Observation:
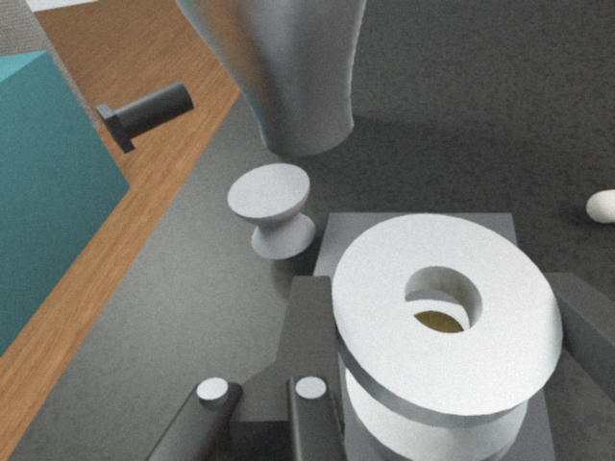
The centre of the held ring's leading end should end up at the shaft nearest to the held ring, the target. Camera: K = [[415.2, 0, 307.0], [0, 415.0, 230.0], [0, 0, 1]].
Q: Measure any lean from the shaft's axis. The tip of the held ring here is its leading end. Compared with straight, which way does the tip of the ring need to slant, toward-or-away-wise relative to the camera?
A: Toward the camera

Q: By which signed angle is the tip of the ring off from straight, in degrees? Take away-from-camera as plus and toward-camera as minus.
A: +5°

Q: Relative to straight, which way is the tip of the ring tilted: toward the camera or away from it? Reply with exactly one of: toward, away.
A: away

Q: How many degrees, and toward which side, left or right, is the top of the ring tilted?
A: 11 degrees, right

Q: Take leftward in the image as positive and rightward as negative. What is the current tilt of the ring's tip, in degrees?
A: 11°

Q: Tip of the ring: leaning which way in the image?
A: Left
